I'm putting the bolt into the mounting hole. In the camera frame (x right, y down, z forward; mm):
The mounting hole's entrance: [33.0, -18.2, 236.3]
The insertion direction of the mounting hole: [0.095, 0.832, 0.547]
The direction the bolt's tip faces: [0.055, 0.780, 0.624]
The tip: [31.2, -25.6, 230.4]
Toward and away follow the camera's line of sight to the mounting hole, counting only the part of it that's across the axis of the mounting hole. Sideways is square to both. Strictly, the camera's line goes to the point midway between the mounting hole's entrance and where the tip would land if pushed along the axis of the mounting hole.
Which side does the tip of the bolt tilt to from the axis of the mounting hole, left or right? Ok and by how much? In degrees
left, 3 degrees
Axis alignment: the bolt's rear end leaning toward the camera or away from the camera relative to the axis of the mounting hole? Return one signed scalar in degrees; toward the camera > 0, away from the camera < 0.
+5
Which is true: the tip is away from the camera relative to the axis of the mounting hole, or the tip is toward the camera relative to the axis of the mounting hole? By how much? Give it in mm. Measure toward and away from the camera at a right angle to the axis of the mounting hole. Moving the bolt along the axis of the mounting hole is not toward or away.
toward, 1.0 mm
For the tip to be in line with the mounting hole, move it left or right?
right
